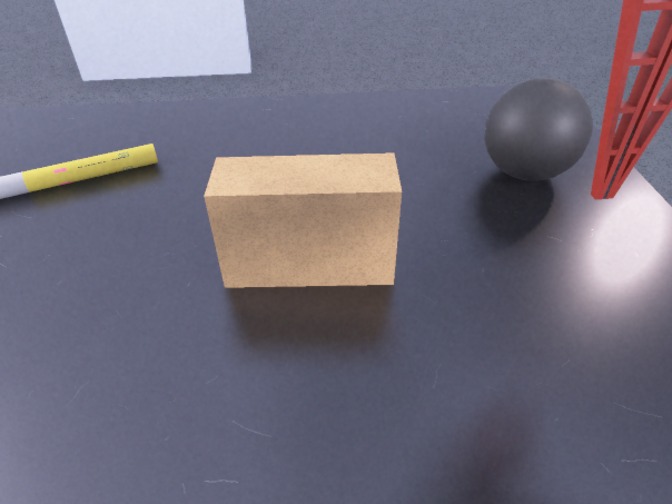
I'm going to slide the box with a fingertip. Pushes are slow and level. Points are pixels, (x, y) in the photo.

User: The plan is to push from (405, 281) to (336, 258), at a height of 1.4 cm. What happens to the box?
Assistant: It slides, and turns counterclockwise by about 5° (seen from above).
